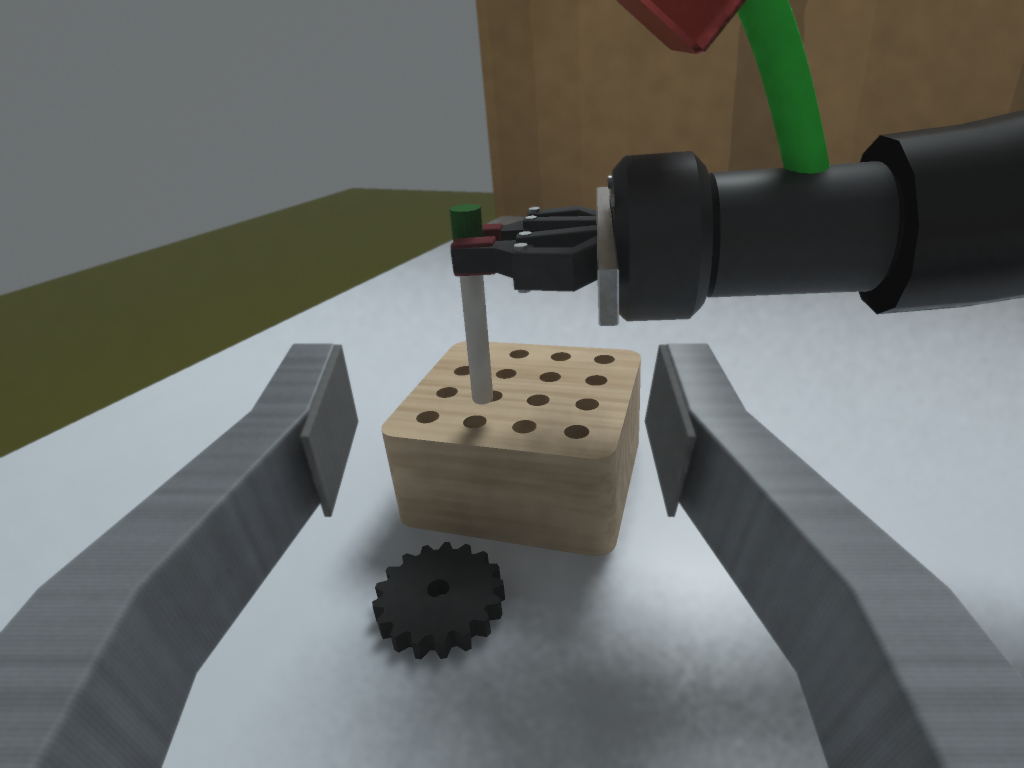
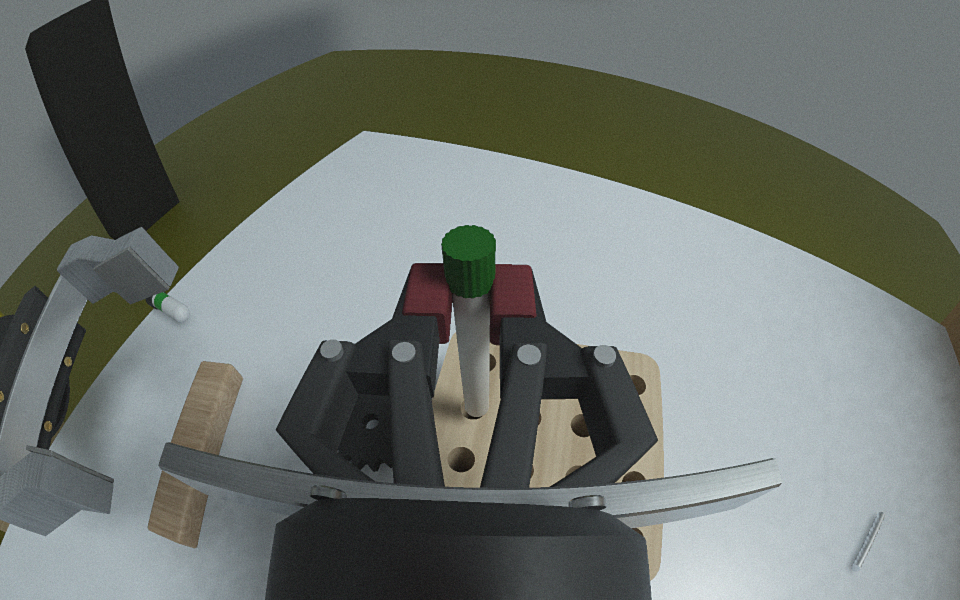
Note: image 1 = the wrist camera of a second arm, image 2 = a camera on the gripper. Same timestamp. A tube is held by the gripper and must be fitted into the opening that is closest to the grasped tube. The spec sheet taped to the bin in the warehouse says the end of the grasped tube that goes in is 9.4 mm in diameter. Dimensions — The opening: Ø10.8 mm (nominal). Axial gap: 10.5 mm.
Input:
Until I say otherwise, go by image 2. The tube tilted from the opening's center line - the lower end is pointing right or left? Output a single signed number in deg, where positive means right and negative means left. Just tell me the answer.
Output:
1
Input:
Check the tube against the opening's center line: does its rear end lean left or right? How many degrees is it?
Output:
left, 1°
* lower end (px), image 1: (482, 399)
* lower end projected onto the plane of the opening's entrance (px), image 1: (485, 419)
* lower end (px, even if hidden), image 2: (477, 406)
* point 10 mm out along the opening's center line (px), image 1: (472, 402)
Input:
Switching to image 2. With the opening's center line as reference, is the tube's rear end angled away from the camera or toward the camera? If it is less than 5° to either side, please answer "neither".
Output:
neither
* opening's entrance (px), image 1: (474, 421)
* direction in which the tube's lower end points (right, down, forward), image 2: [0.00, 0.64, 0.77]
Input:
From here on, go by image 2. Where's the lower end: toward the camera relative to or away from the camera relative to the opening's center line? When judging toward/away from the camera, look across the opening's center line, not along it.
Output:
toward
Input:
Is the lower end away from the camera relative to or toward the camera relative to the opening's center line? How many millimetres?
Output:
toward, 4.6 mm
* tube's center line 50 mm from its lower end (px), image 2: (473, 333)
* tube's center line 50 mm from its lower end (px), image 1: (472, 292)
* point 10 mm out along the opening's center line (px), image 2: (473, 397)
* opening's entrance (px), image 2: (473, 408)
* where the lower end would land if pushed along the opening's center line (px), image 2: (477, 417)
